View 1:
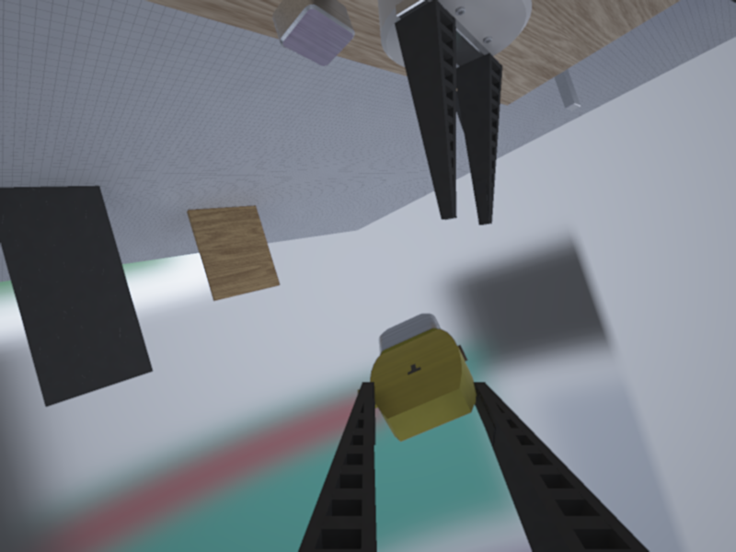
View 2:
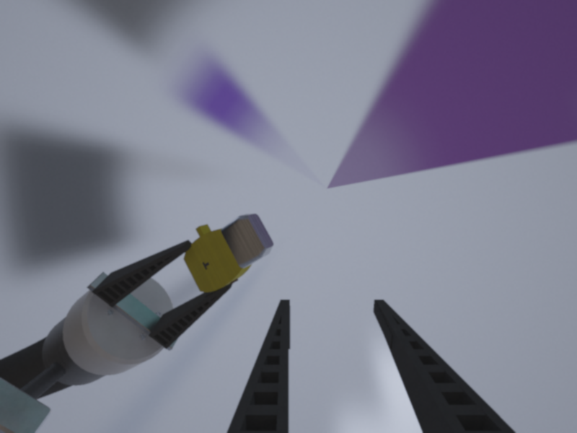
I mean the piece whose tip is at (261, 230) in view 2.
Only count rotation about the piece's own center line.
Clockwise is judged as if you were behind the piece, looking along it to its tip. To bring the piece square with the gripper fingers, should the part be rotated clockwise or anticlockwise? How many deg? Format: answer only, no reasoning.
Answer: 27 degrees clockwise
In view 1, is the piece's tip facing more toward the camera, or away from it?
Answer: away
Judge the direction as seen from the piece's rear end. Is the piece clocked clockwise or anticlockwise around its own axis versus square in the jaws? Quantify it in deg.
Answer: 27 degrees anticlockwise
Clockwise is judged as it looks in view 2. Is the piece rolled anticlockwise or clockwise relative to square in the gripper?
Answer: clockwise
